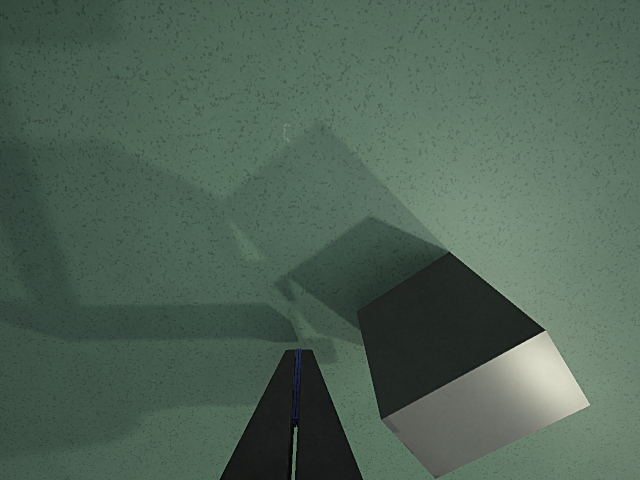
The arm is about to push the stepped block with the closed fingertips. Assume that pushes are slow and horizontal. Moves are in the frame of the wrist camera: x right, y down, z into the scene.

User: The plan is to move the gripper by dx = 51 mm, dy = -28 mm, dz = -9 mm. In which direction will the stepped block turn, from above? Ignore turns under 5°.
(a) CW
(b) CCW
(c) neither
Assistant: a
